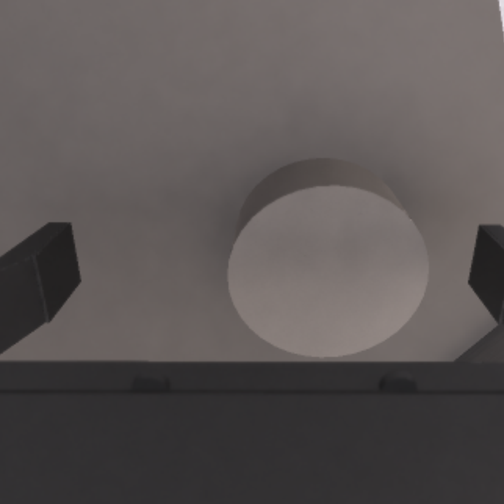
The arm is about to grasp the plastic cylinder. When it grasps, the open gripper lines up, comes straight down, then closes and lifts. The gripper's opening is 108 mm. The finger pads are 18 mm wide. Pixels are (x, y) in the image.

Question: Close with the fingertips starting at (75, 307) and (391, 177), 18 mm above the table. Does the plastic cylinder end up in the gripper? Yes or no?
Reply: No
